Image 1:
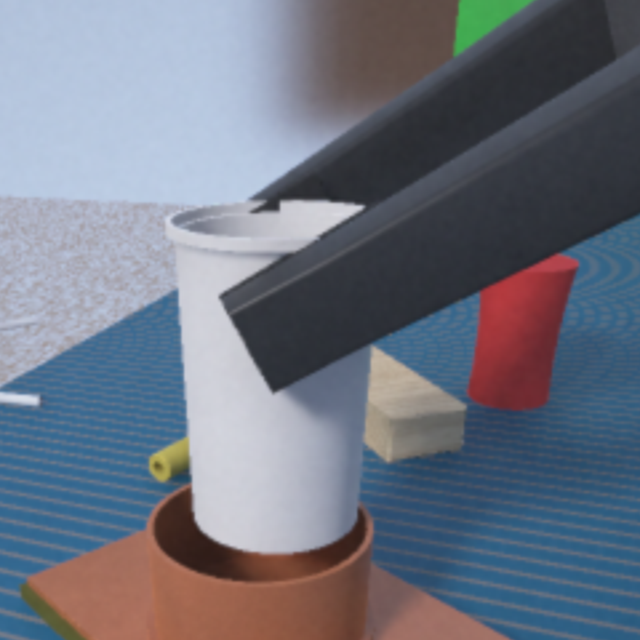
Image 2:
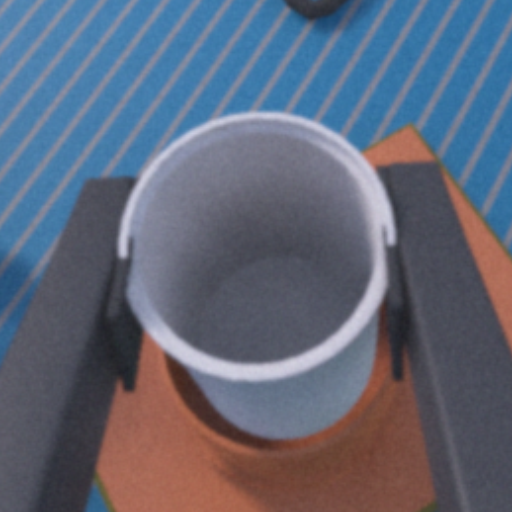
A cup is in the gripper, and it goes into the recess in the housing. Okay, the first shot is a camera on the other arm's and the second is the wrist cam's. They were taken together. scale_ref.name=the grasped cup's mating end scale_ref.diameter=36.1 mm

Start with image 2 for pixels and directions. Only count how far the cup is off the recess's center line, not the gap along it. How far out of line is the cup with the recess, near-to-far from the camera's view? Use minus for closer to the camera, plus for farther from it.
-4.0 mm
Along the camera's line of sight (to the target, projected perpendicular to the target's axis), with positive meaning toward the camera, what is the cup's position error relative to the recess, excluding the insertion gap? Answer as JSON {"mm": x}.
{"mm": 4.0}
